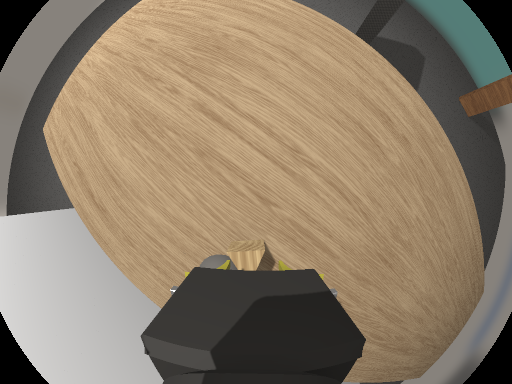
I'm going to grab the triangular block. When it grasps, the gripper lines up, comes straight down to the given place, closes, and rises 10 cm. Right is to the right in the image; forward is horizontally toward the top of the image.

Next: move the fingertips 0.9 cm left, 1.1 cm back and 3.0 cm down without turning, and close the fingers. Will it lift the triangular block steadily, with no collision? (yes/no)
yes
